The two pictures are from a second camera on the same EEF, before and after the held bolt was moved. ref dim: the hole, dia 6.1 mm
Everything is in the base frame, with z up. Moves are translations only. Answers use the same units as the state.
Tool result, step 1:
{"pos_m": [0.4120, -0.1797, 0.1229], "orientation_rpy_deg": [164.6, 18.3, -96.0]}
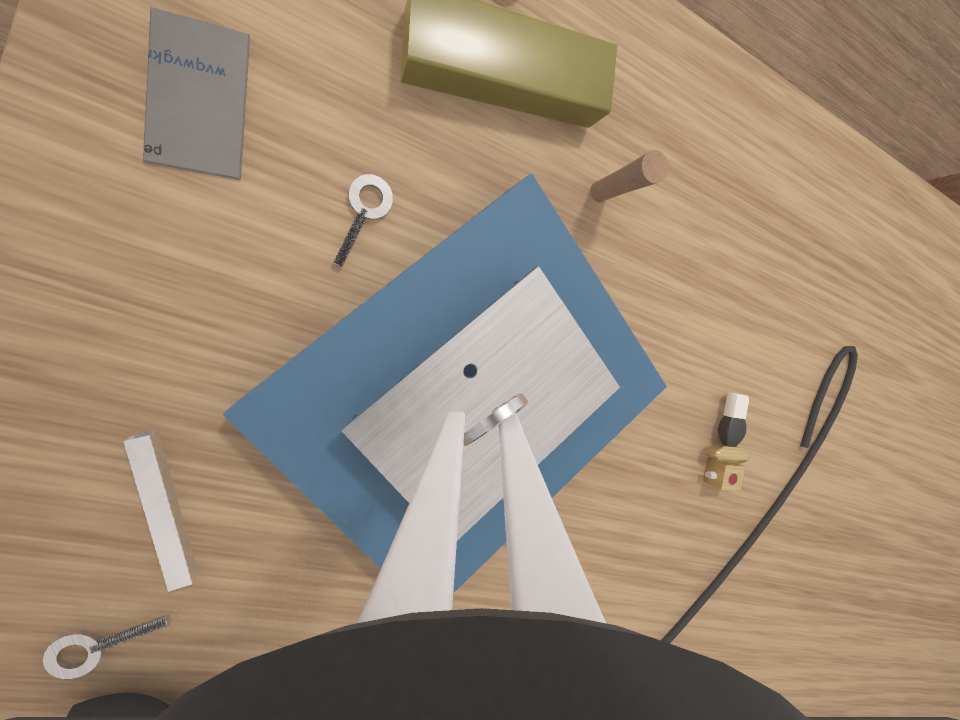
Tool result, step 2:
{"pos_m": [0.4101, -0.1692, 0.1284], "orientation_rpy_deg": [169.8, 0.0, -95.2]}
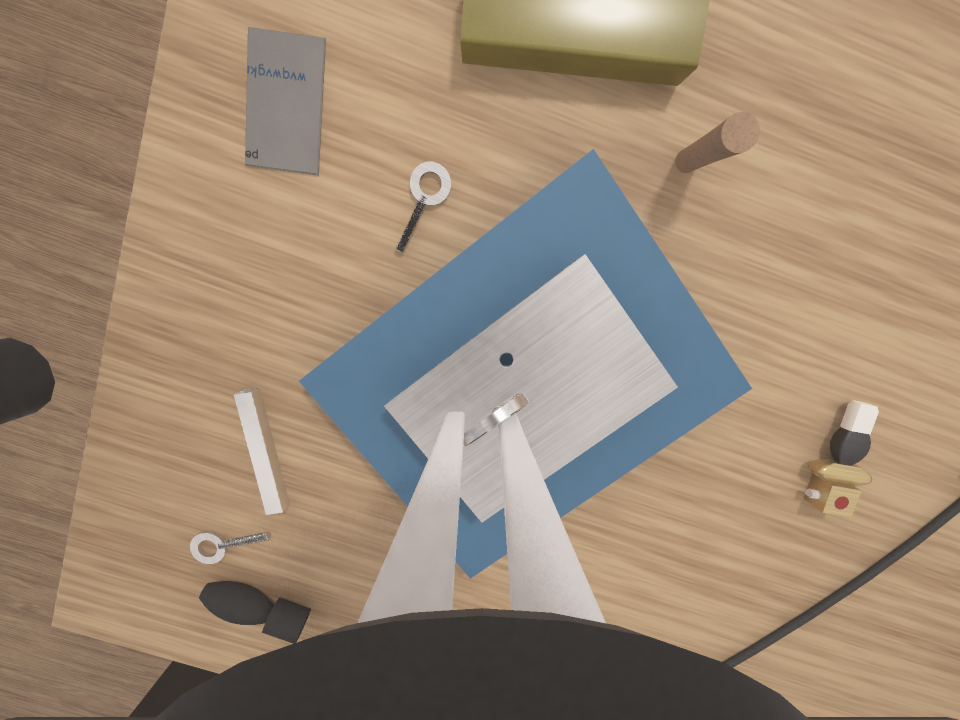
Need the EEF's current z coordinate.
0.1284
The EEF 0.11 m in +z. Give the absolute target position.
[0.4101, -0.1692, 0.2384]
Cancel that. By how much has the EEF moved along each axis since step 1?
[-0.0019, 0.0105, 0.0055]
